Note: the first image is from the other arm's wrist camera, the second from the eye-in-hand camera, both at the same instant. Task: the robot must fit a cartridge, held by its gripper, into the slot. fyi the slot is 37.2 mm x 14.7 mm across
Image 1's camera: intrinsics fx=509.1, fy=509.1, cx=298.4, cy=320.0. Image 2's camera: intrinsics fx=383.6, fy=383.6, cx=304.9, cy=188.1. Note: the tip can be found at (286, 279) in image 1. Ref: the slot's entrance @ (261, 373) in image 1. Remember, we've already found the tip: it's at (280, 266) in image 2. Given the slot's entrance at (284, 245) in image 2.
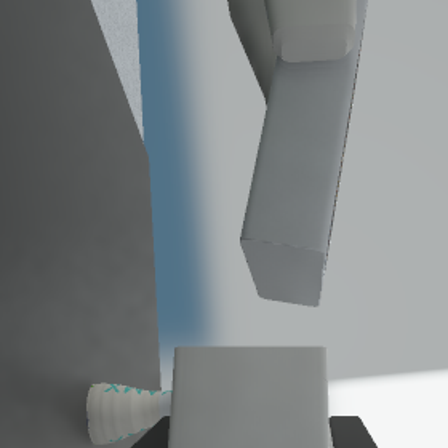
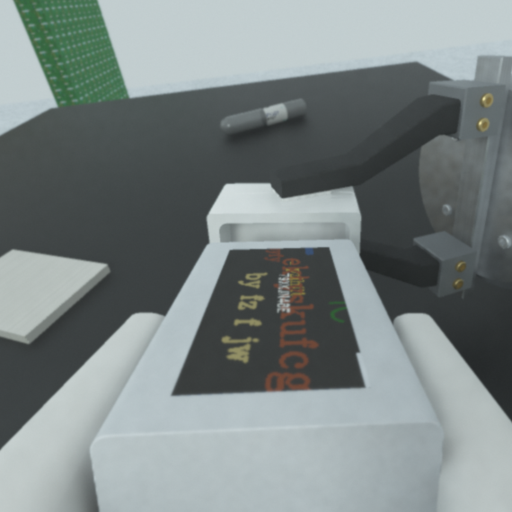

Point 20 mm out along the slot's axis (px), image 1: (263, 265)
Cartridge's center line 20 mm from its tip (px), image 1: (303, 179)
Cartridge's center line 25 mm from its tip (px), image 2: (278, 323)
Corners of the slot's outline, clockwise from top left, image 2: (218, 223), (350, 222), (348, 266), (223, 267)
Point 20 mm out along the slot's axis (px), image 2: (279, 287)
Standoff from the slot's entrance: 17.2 mm
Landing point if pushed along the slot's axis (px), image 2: (285, 232)
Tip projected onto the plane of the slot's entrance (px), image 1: (285, 373)
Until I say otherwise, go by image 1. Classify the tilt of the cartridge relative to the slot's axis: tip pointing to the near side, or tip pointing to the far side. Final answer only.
Far side
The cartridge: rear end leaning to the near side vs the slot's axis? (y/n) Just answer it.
Yes
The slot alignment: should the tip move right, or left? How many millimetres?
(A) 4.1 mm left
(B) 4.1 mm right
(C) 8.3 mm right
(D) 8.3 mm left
A
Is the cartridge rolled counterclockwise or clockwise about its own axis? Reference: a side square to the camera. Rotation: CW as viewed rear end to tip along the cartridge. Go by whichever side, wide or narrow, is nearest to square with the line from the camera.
Clockwise
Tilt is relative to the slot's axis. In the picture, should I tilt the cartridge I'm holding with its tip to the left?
No
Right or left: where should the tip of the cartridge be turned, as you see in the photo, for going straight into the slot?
right
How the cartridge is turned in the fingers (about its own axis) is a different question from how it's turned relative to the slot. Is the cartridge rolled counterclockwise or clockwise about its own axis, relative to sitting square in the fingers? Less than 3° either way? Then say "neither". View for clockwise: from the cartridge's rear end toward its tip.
neither
